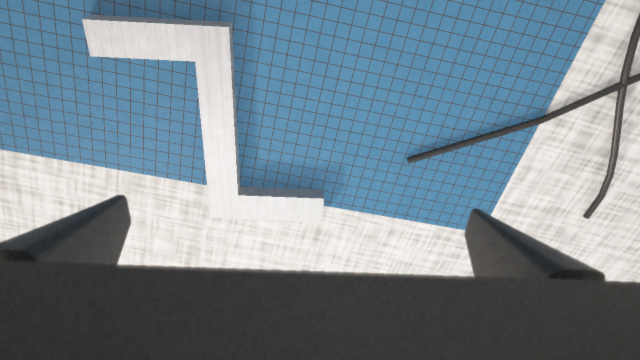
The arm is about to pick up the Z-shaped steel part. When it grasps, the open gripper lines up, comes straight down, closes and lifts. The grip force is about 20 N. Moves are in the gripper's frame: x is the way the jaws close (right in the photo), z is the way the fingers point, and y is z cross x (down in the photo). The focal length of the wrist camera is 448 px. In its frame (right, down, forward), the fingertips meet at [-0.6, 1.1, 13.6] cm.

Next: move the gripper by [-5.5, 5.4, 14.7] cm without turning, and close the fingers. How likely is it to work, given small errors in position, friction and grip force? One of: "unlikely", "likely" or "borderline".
unlikely
